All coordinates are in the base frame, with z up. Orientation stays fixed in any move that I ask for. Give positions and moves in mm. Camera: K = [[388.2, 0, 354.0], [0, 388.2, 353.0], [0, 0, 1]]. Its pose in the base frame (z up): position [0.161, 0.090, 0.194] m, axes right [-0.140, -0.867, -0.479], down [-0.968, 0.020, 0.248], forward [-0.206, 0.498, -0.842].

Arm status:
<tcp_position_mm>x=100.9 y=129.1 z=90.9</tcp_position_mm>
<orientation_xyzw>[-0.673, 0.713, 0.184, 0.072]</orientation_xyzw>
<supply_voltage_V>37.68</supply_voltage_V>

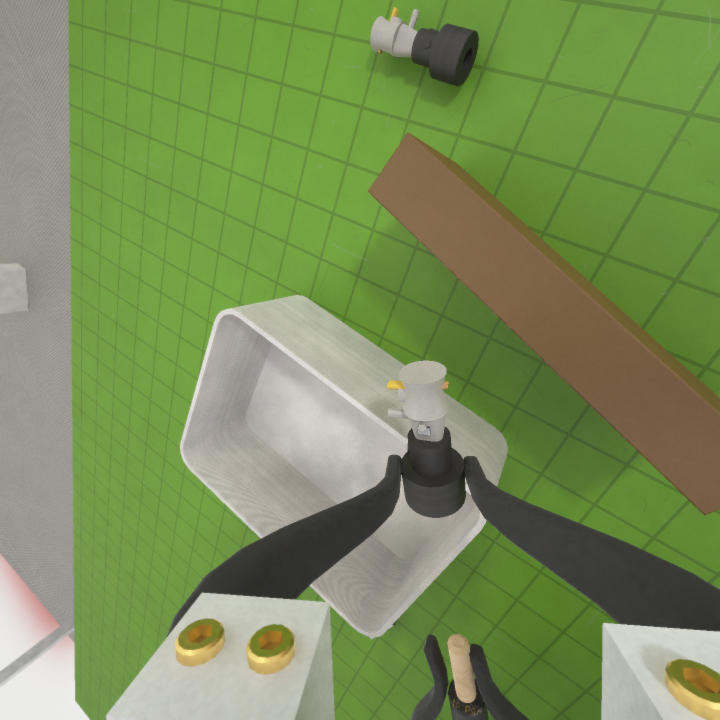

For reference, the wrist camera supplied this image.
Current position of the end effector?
x=100.9 y=129.1 z=90.9
